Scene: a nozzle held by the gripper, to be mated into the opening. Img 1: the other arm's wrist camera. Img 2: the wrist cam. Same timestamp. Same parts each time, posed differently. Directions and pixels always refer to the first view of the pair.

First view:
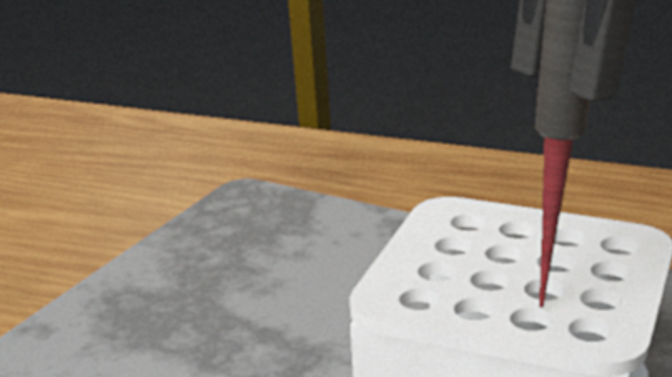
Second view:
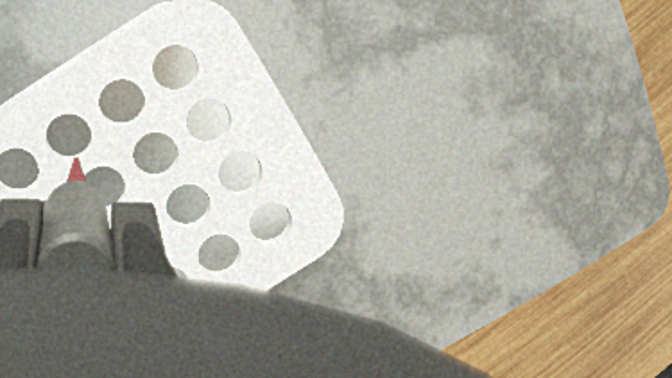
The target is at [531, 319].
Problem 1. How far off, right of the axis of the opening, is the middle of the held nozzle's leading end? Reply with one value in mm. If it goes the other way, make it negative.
2.7

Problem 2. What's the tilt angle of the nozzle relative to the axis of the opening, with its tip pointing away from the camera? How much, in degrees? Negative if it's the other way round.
-1
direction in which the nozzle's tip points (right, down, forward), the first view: [0.00, 0.78, 0.62]
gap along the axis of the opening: 0.9 mm

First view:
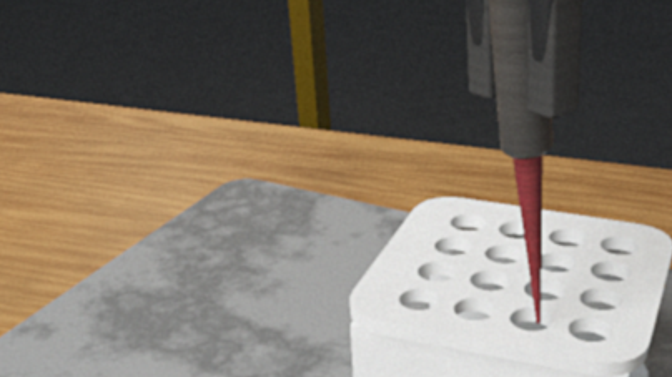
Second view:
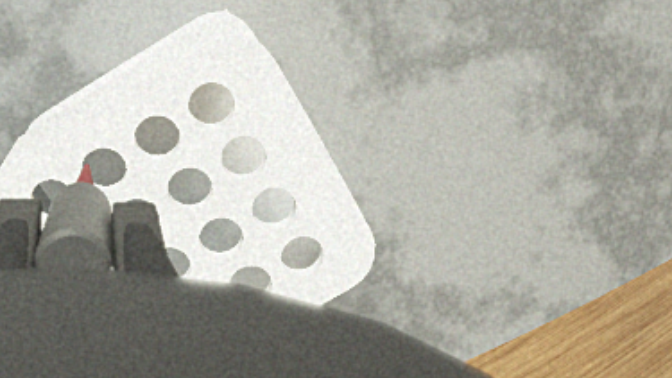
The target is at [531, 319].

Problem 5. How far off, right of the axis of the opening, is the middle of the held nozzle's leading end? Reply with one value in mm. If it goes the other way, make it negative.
2.3

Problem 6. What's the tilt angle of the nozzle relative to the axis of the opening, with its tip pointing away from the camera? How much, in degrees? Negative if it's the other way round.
3
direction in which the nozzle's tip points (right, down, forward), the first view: [0.15, 0.75, 0.65]
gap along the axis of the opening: 2.1 mm

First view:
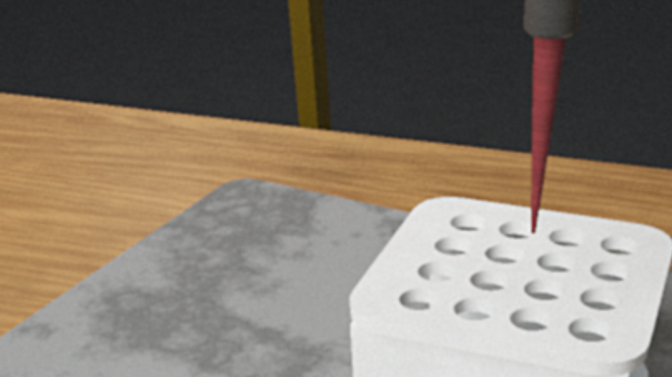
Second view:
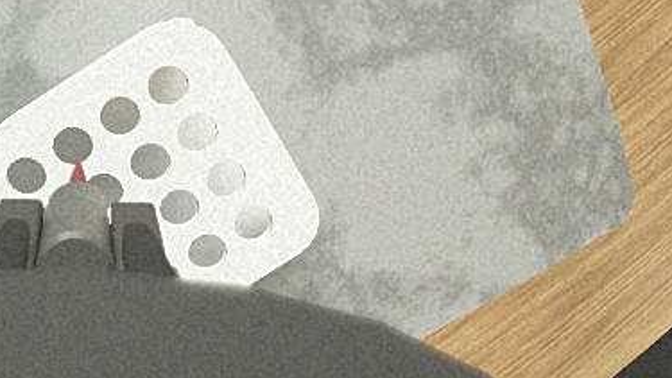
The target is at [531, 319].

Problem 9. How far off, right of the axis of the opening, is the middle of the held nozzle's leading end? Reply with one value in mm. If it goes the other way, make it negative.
-1.6

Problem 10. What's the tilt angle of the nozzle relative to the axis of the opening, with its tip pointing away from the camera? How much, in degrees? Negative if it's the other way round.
0
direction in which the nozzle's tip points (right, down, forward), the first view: [0.01, 0.77, 0.63]
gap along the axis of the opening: 27.9 mm

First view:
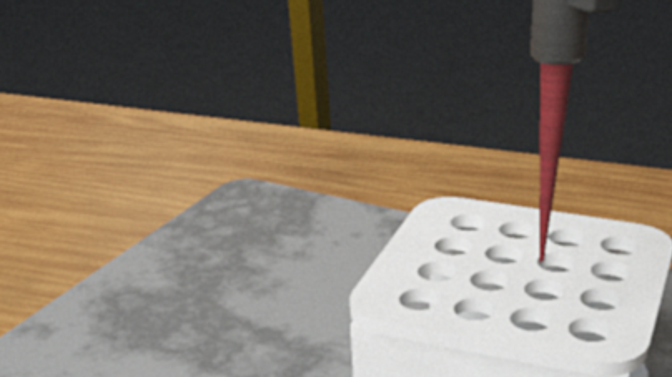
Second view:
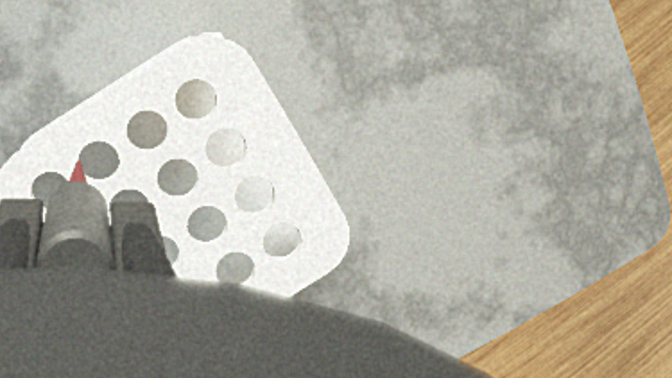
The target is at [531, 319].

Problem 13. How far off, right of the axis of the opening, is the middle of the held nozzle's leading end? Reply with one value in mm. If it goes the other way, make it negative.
1.4

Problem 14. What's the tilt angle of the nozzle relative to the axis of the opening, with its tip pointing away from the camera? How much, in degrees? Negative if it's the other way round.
-3
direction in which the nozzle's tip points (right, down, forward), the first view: [0.02, 0.80, 0.59]
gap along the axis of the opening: 23.2 mm

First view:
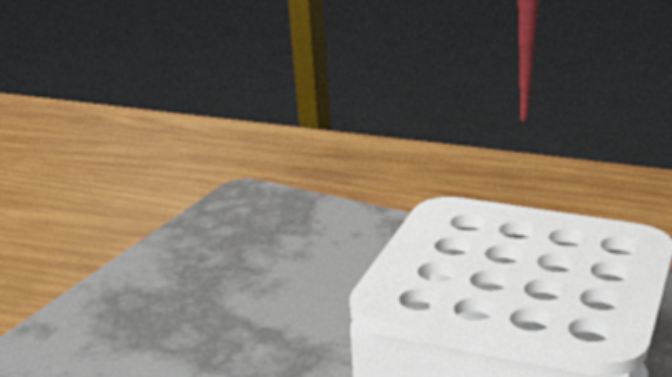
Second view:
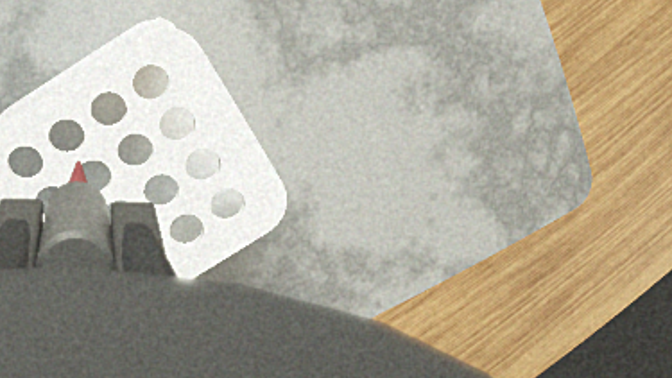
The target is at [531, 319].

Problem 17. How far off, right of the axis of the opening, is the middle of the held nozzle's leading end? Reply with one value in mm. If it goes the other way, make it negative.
-6.4

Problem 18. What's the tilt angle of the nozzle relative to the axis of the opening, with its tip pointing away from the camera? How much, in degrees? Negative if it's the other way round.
1
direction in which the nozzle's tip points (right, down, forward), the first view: [0.05, 0.76, 0.65]
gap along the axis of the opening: 60.5 mm
